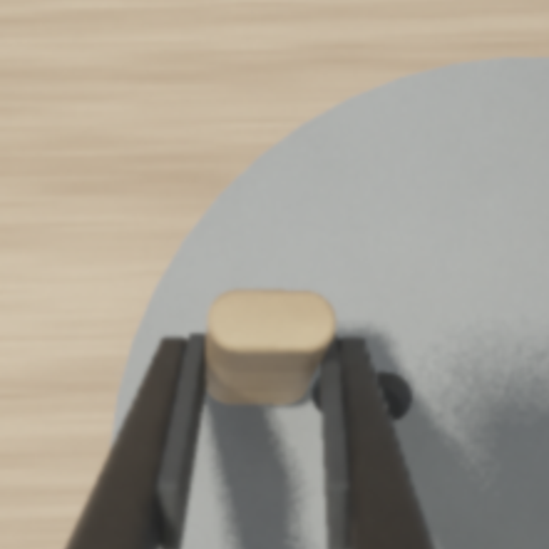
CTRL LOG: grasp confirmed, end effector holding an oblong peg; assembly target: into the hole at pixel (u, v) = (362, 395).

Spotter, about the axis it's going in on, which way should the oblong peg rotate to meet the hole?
Clockwise
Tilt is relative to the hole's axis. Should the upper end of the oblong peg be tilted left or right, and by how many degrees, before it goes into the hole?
Left, 2 degrees
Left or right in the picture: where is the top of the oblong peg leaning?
Right
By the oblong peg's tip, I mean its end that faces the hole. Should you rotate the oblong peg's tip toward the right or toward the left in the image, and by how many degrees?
Toward the right, 2°
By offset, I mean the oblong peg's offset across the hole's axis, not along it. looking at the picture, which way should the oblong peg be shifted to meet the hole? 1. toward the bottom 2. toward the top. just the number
1
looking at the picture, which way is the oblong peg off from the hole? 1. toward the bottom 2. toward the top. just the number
2
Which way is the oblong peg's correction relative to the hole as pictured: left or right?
Right
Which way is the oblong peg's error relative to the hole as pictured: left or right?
Left
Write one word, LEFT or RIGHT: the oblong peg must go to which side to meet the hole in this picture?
RIGHT
